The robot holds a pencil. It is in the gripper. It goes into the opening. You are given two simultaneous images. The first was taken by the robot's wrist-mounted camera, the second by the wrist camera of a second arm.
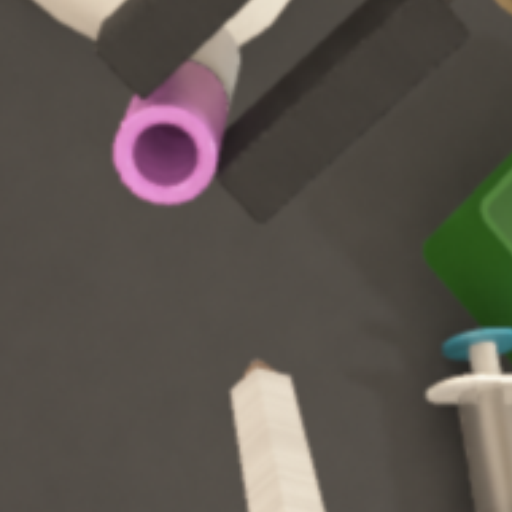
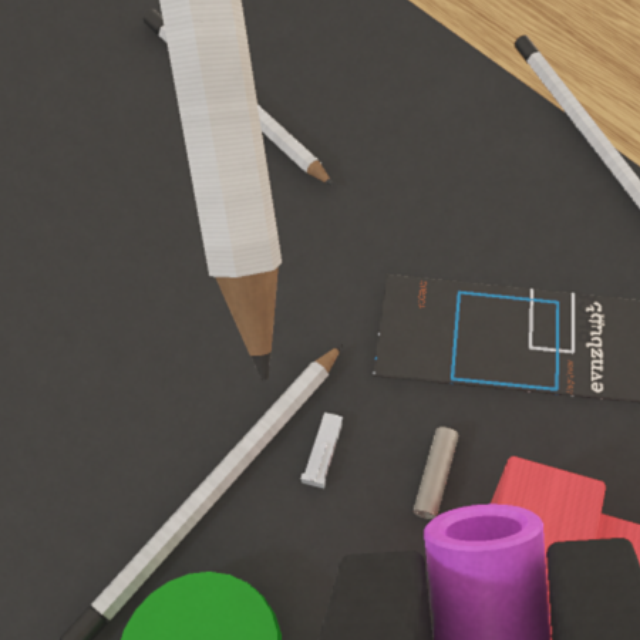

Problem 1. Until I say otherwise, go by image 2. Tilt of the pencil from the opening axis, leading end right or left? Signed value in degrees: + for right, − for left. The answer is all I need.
+2
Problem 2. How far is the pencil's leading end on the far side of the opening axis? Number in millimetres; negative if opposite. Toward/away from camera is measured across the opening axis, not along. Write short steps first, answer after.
Image 2: leading end at (264, 379), opening at (483, 523)
Image 1: leading end at (256, 361), opening at (164, 156)
Let g be the gap along the axis, d the offset away from image 2's camera, and s the offset to the right in image 2
s ≈ -24.0 mm
In image 2 it looks 18.8 mm out along the axis: 0.94 g + 0.35 d + 0.05 s = 18.8
In image 1 it looks 21.2 mm out along the axis: 0.33 g + 0.89 d - 0.31 s = 21.2
Solving: g = 18.0 mm, d = 8.8 mm
Answer: +8.8
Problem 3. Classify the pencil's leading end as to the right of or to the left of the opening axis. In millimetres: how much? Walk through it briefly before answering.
Leading end at (264, 379), opening at (483, 523)
Gap along the axis ≈ 18.0 mm
Pushed straight in, it lands at (280, 522)
Its miss has a component of 201.0 px left
Scale that way ≈ 8.39 px/mm
Offset = 201.0 / 8.39 = 24.0 mm
Answer: 24.0 mm left
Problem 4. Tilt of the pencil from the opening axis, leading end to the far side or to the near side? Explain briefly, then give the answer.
If it were straight, the pencil would be seen about 81° from end-on
It's seen about 72° from end-on
Its tail end leans 81 - 72 = 9° to the near side, so its leading end points to the far side
Answer: Far side
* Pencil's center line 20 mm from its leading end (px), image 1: (268, 418)
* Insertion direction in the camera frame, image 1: [0.01, -0.47, 0.88]
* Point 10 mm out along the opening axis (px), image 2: (476, 440)
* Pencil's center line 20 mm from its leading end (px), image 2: (237, 214)
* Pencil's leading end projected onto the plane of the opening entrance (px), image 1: (263, 307)
